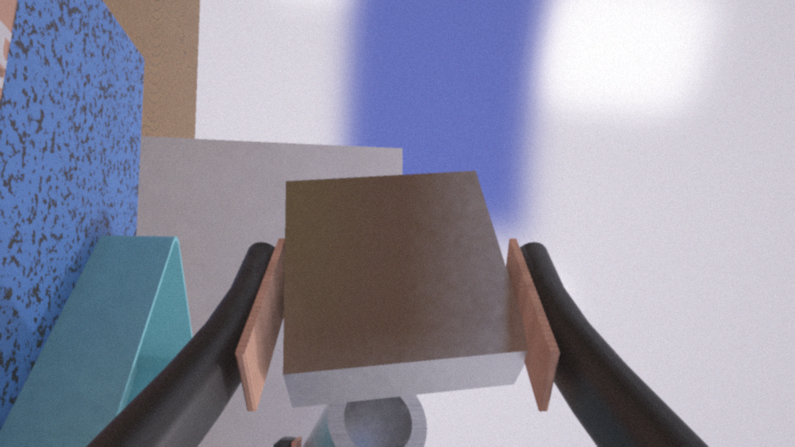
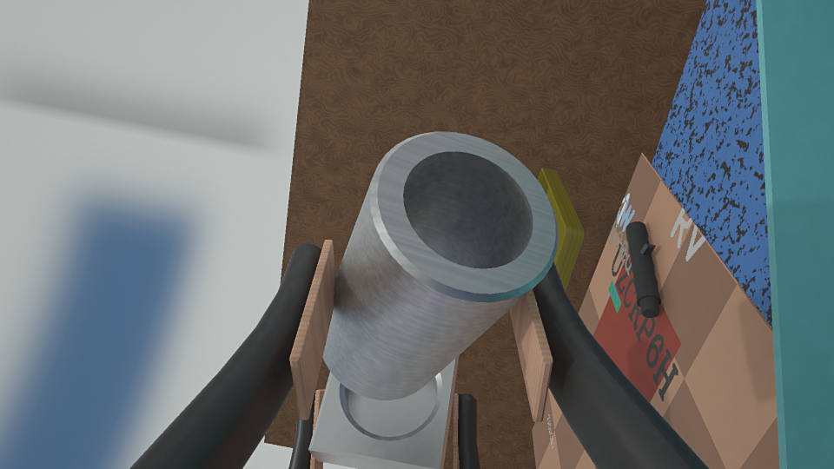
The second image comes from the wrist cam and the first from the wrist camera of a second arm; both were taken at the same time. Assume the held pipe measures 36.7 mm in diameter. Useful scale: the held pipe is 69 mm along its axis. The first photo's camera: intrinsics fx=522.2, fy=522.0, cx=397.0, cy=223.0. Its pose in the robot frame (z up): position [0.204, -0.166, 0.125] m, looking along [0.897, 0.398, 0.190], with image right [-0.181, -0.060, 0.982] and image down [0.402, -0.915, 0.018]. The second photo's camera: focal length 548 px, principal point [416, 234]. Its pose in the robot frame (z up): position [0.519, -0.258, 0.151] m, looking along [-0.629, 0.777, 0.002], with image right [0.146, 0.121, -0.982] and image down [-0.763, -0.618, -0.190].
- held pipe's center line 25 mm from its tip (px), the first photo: [358, 445]
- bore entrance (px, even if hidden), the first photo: [389, 293]
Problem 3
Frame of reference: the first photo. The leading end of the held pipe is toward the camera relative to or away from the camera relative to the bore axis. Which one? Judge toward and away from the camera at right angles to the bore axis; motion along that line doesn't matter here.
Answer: toward
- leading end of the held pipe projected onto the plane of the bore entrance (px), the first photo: [383, 323]
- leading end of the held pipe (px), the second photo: [383, 335]
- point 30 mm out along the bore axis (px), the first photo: [385, 346]
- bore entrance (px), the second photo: [391, 387]
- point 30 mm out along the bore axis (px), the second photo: [387, 357]
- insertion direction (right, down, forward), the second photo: [0.00, 0.57, 0.82]
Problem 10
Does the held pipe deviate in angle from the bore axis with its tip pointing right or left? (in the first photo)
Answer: right
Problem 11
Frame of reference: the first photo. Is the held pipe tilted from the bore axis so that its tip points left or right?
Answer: right
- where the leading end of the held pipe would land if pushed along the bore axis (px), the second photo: [392, 409]
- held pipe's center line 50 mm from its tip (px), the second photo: [437, 254]
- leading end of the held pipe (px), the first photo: [378, 419]
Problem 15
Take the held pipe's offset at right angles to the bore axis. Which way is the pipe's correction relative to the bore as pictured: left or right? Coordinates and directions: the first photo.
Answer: Right
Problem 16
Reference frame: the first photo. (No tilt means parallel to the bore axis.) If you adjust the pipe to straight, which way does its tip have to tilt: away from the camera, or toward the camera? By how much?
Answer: Toward the camera, 4 degrees
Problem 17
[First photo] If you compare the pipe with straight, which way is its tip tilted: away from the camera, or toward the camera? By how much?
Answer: Away from the camera, 4 degrees
